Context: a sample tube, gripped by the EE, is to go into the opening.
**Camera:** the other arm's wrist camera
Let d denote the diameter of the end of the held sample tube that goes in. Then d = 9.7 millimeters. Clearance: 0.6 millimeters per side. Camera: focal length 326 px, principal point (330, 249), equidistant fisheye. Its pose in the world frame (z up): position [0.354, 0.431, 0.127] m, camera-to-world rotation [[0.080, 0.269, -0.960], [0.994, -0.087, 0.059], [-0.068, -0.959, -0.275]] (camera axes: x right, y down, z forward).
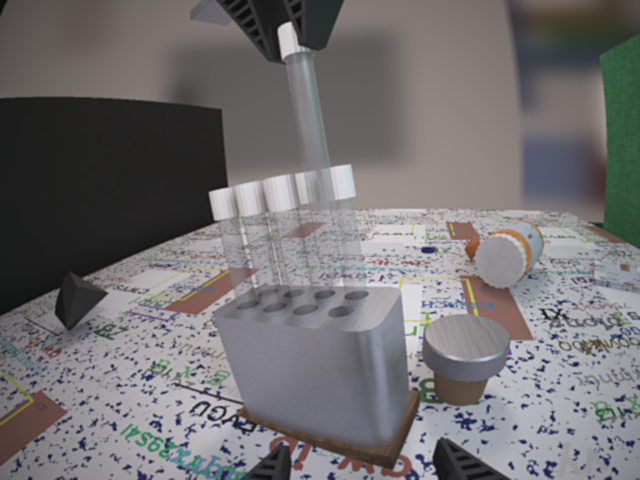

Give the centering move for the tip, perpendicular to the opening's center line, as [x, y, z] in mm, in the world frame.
[0.0, 0.0, 0.0]
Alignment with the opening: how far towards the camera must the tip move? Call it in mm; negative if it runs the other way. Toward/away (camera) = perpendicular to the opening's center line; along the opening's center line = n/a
0.0
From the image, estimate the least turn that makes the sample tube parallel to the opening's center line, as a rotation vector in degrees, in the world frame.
[0, 0, 0]
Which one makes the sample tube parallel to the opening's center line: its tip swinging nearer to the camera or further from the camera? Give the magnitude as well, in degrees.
0.1° nearer
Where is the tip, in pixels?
(335, 284)
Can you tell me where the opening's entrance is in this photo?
(340, 311)
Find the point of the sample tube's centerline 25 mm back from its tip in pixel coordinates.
(325, 220)
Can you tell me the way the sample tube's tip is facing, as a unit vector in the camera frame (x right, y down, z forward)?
[0.16, 0.96, 0.22]
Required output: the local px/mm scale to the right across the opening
2.5
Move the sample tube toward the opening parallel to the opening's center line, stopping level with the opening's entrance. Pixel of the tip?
(340, 311)
